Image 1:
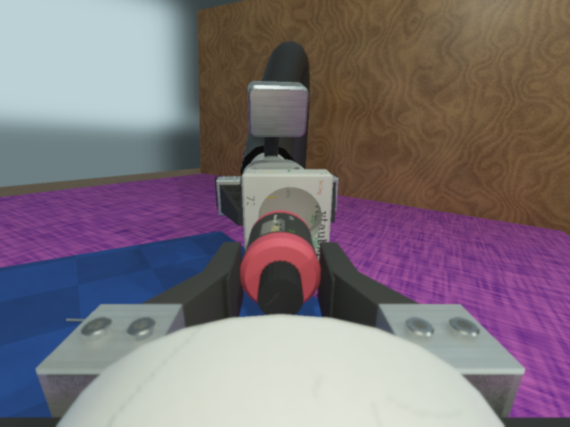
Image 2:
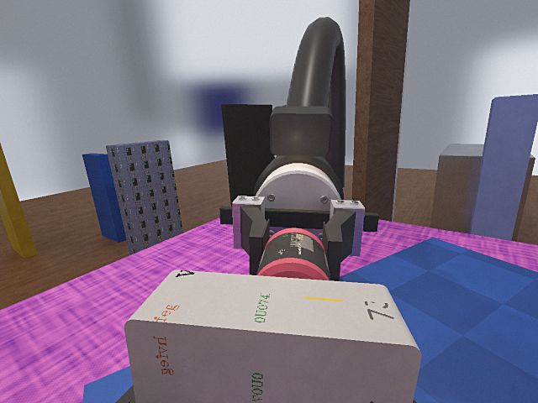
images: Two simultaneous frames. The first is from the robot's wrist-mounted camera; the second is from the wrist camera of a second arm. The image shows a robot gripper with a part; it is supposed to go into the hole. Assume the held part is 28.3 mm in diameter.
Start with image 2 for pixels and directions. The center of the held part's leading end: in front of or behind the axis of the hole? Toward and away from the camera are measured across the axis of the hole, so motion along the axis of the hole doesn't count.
behind
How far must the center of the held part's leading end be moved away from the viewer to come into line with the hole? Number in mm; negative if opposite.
-0.7
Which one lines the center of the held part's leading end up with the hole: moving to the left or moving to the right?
left
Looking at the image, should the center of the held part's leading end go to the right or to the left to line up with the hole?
left
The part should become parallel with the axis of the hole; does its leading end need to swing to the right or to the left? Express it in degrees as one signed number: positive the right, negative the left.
0.0
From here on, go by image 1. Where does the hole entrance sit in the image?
[290, 218]
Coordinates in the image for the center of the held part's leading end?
[280, 237]
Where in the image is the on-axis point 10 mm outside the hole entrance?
[290, 224]
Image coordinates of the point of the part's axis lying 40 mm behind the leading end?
[280, 285]
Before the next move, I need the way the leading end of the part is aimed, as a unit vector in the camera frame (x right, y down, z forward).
[0.00, -0.31, 0.95]
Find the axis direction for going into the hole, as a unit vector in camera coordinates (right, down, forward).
[0.00, -0.31, 0.95]
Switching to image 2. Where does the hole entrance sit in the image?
[266, 361]
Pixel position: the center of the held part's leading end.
[291, 303]
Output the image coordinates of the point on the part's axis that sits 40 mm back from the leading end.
[294, 251]
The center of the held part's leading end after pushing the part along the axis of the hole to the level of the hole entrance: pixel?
[287, 367]
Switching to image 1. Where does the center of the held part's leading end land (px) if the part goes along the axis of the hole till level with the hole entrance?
[280, 220]
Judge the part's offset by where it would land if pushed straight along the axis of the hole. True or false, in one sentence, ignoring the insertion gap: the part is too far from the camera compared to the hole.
True, it is too far from the camera.
